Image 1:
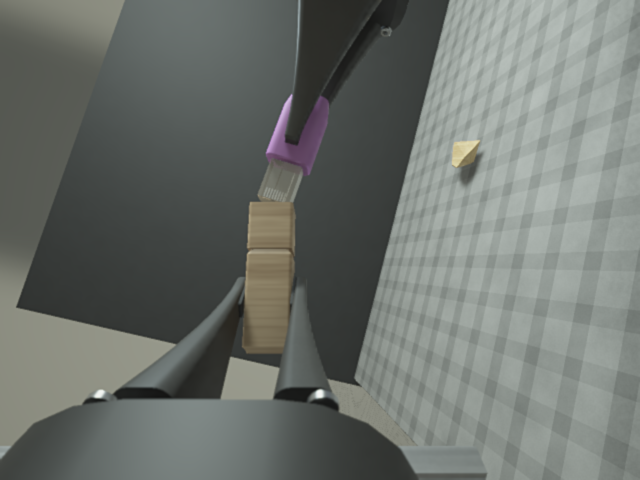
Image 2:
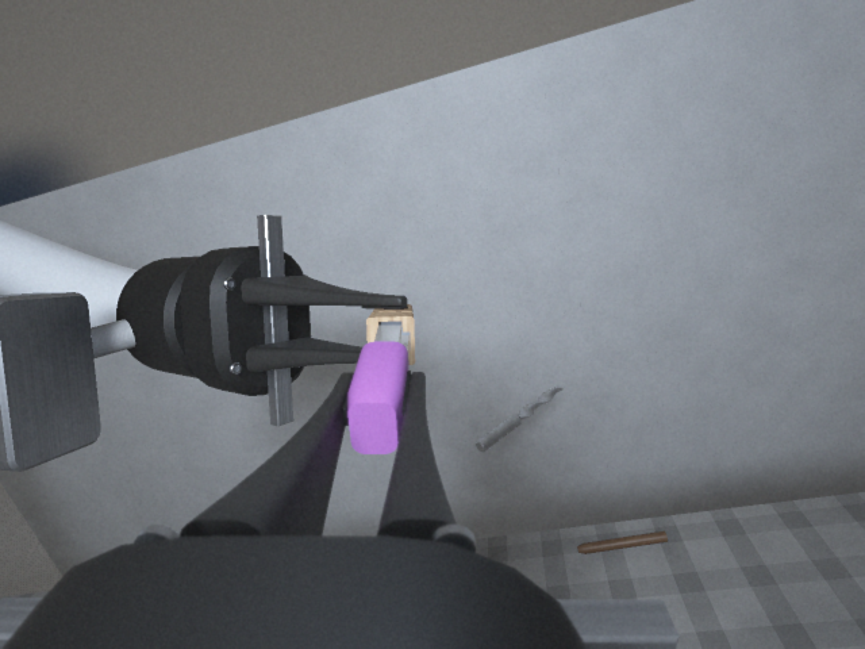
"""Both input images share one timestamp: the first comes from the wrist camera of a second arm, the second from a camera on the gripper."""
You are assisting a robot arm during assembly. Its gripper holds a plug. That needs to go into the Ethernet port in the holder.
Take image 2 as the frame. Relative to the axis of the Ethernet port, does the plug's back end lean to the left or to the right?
left
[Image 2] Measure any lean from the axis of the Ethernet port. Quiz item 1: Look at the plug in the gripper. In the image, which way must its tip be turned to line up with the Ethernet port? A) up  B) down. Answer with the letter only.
B
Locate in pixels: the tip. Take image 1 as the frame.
[273, 203]
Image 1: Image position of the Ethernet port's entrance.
[273, 209]
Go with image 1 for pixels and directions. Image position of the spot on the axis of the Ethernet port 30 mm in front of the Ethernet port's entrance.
[276, 134]
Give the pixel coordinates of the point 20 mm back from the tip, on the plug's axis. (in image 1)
[292, 153]
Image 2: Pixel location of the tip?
[390, 342]
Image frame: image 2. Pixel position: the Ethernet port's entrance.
[391, 341]
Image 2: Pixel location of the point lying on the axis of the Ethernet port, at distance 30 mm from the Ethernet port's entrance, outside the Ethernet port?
[387, 359]
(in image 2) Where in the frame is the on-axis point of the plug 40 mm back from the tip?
[374, 423]
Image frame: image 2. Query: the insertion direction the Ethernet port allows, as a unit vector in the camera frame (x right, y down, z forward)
[-0.05, -0.11, 0.99]
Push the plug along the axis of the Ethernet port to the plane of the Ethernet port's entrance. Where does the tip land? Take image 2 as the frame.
[391, 341]
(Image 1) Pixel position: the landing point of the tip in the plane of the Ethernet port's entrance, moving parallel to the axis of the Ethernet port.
[273, 209]
